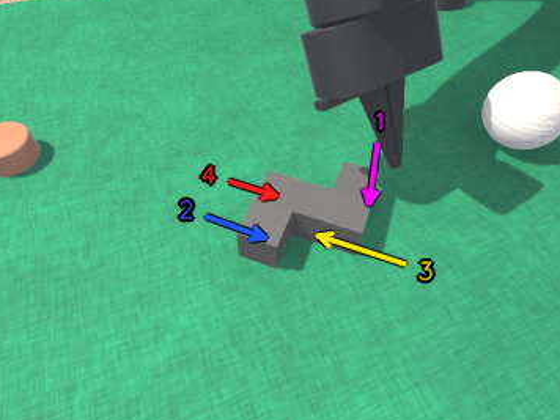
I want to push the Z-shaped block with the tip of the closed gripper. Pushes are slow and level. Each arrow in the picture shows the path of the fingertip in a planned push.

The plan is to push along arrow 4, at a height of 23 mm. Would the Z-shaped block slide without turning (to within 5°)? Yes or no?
Yes

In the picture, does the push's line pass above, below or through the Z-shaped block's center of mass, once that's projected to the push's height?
Through it

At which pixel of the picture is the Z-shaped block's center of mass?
[311, 212]
